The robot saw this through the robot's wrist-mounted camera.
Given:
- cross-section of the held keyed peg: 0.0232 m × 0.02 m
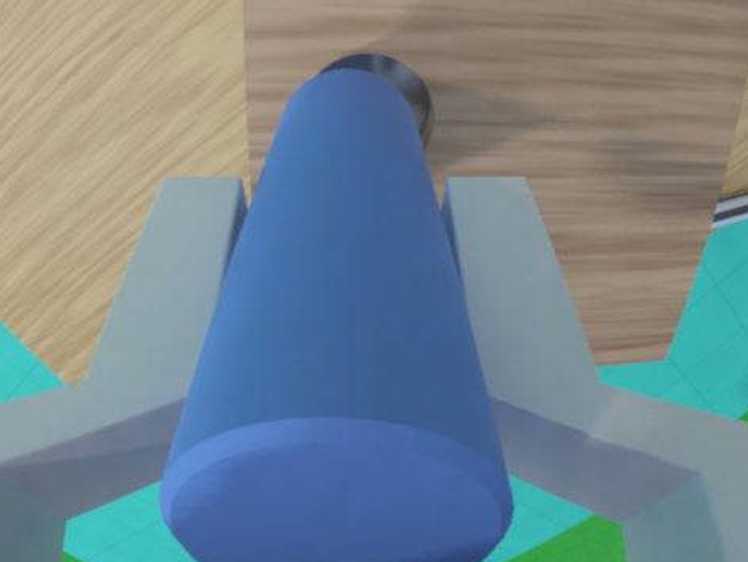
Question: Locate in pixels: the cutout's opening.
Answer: [367, 119]
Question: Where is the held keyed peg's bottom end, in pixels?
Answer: [347, 133]
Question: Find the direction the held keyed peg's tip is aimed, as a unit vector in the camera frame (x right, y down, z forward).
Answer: [0.00, -0.39, 0.92]
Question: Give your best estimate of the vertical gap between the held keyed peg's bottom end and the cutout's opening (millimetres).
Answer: 4
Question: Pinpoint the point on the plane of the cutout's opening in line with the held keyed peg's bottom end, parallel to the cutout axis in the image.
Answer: [348, 123]
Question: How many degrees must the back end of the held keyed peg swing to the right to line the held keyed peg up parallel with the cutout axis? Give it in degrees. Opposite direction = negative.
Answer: 0
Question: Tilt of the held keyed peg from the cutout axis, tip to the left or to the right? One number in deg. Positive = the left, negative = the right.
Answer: 0
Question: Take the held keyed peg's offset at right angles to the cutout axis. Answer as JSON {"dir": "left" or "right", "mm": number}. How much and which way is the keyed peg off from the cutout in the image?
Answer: {"dir": "left", "mm": 3}
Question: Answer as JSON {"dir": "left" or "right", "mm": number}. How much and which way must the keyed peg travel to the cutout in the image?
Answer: {"dir": "right", "mm": 3}
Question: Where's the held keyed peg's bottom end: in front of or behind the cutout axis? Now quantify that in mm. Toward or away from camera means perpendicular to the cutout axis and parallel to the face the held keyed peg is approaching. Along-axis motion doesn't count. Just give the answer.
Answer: 1 mm behind
